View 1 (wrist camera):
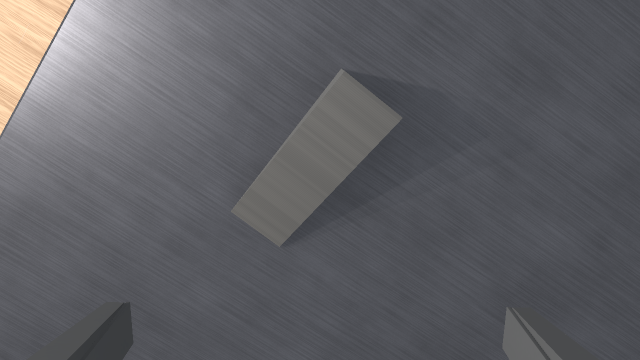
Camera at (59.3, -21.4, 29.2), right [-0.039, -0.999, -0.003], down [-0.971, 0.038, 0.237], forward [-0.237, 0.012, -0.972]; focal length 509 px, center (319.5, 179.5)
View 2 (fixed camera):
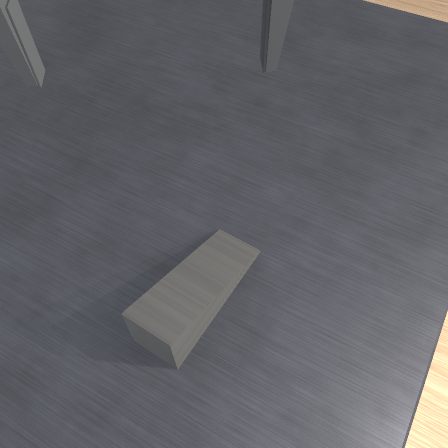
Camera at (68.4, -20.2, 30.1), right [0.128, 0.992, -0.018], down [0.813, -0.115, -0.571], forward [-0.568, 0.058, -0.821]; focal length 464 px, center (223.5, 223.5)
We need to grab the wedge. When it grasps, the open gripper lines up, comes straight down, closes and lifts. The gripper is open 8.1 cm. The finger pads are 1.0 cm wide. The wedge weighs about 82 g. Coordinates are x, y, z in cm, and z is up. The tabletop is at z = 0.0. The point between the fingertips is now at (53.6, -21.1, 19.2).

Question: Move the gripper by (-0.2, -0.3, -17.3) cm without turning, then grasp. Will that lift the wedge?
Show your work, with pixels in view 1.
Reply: Open fingertips: (251, 166) and (399, 168)
Their height above the table: 1.9 cm
Way in: clear.
The fingers overlap it by 1.2 cm from their tips.
They meet a corner or a slope.
That's too steep for friction to hold.
Answer: No

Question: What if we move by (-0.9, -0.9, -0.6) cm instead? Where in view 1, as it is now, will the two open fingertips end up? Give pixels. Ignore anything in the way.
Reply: (186, 343) and (533, 347)

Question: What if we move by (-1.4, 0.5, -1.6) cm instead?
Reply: (141, 341) and (457, 345)

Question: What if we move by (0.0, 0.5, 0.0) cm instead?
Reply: (107, 323) and (479, 328)

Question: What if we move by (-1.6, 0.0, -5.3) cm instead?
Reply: (197, 285) and (445, 288)
